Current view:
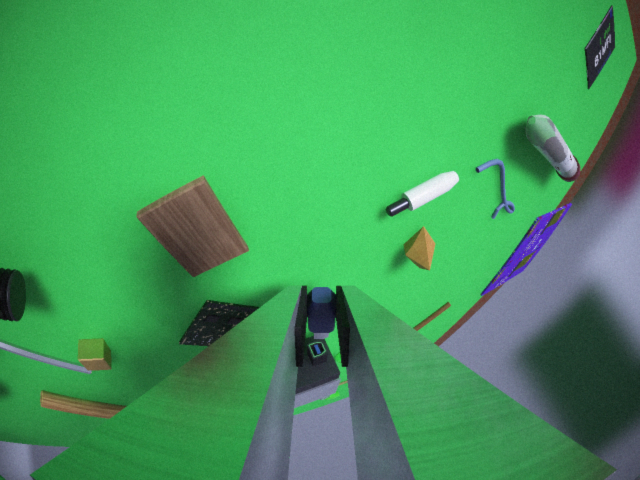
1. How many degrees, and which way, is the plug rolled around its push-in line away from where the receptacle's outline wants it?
22° clockwise.
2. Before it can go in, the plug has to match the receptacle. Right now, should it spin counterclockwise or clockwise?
counterclockwise
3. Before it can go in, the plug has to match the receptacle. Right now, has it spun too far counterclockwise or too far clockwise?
clockwise
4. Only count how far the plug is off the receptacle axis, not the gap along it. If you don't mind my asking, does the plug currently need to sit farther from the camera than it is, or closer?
farther
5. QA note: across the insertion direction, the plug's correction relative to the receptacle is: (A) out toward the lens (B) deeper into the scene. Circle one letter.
B
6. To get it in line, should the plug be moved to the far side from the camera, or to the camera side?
To the far side from the camera, 7 mm.
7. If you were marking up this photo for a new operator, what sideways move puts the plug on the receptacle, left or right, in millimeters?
Left, 1 mm
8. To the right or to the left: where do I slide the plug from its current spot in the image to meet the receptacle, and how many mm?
To the left, 1 mm
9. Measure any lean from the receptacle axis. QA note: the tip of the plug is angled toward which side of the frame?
Right
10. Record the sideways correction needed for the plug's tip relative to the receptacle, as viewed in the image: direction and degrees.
Left, 2°
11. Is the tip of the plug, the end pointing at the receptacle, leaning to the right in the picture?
Yes
